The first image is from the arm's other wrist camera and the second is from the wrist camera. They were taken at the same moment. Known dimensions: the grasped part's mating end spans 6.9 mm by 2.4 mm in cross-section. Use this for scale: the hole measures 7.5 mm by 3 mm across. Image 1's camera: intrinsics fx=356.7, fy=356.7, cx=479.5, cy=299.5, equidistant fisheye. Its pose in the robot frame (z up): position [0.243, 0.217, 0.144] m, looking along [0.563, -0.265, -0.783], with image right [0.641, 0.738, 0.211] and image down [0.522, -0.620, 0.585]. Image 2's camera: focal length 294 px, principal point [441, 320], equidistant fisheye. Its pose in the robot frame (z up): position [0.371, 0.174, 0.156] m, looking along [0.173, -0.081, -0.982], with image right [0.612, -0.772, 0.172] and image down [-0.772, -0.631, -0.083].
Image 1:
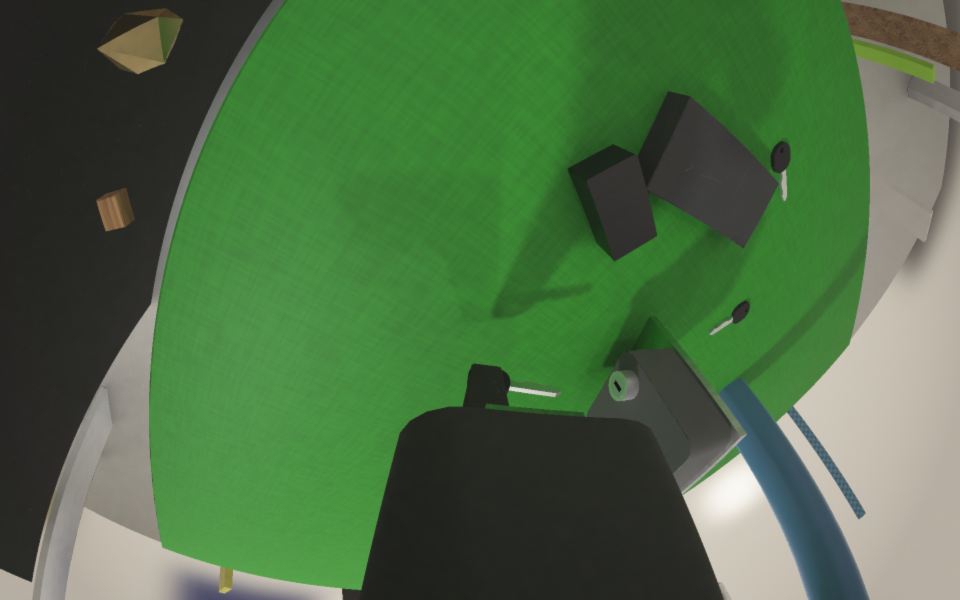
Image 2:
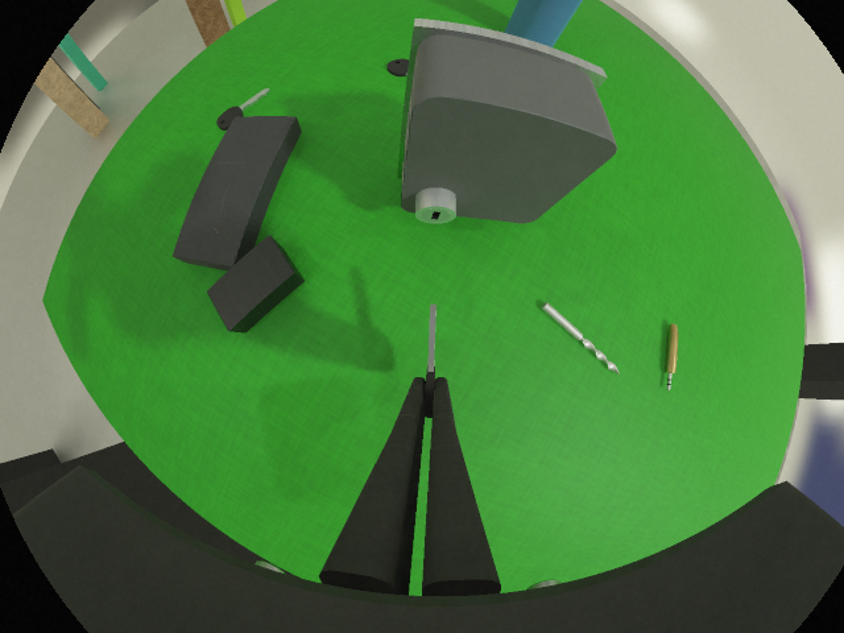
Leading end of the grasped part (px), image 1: [560, 391]
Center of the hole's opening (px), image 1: [617, 386]
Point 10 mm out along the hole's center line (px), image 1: [603, 387]
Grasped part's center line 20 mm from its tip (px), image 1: [523, 386]
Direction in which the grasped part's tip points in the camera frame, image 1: [0.98, 0.18, 0.04]
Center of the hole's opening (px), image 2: [435, 215]
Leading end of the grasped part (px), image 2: [433, 303]
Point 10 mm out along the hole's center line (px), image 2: [435, 237]
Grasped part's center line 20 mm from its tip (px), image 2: [431, 352]
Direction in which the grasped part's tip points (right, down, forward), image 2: [0.04, -0.98, -0.19]
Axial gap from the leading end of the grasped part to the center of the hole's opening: 38 mm
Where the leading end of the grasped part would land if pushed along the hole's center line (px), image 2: [434, 215]
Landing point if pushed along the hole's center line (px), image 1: [618, 385]

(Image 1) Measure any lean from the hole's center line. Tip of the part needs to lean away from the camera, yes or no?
Yes

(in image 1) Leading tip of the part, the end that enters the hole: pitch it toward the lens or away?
Away

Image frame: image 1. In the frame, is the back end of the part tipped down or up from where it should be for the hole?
up

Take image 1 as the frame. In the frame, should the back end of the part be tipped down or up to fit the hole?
down
